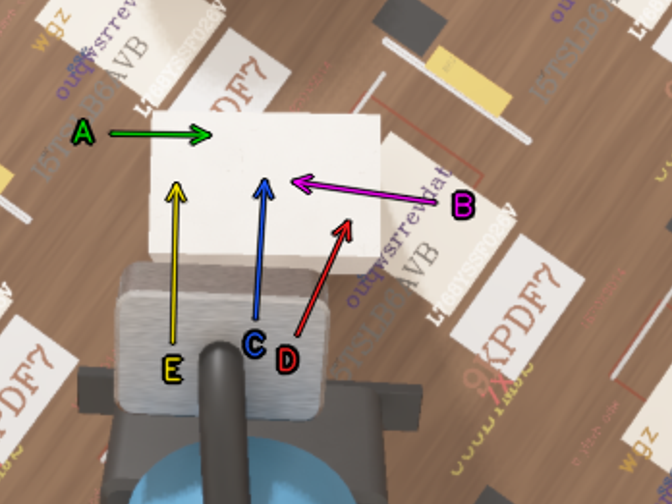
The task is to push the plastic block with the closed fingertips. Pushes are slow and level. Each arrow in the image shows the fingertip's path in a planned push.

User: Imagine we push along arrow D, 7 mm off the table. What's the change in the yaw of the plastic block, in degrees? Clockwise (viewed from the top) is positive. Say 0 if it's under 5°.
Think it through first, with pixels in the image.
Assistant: The push goes from (297, 335) to (348, 222).
In the image, it goes mostly up.
The center of mass is at (264, 196). Projected to the push's height, it's at (263, 206).
The push's line passes right of the center of mass.
Pushing up, right of the center of mass, turns it counterclockwise.
Answer: -25
